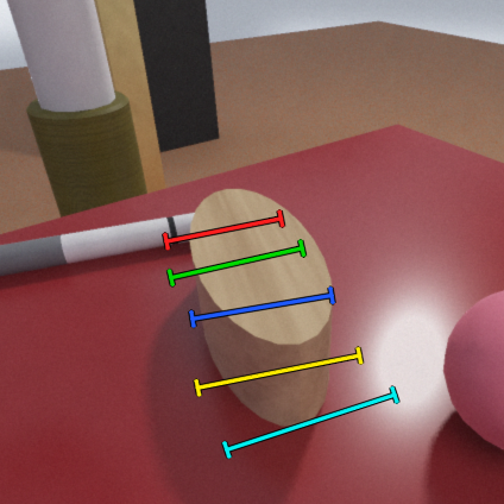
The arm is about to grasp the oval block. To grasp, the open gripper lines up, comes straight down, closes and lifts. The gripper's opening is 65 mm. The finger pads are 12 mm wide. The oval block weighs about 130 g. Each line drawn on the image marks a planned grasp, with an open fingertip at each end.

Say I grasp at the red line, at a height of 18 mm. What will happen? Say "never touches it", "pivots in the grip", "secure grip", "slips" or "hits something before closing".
slips
